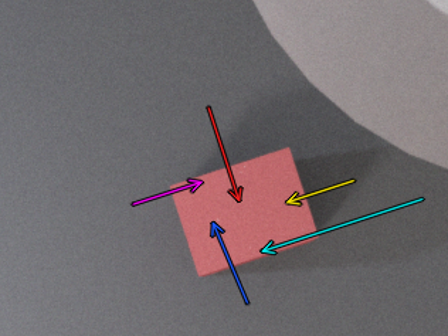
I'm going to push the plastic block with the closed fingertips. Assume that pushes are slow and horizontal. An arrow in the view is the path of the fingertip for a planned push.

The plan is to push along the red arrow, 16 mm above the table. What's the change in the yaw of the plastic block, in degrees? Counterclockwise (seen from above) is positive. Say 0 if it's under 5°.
0
